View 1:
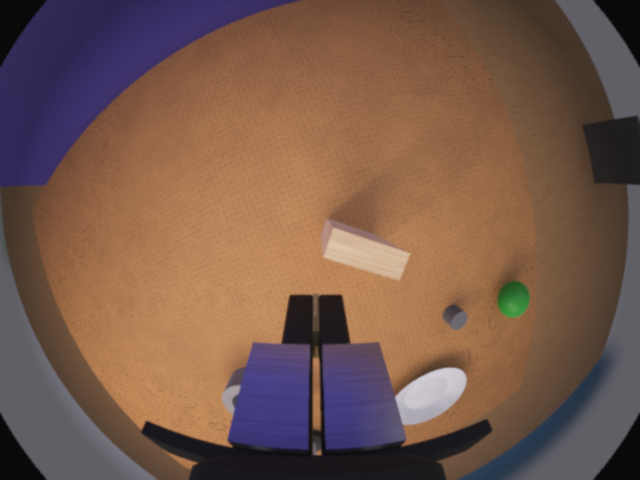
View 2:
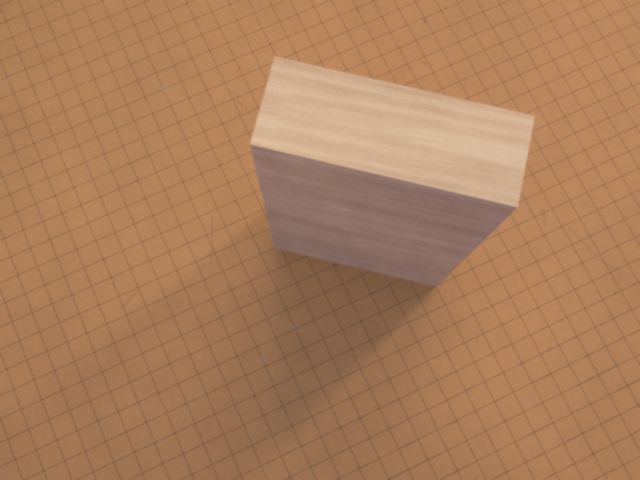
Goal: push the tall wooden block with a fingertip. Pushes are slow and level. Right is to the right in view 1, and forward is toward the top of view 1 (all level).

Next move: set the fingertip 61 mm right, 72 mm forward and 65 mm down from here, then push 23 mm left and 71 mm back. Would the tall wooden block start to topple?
Yes
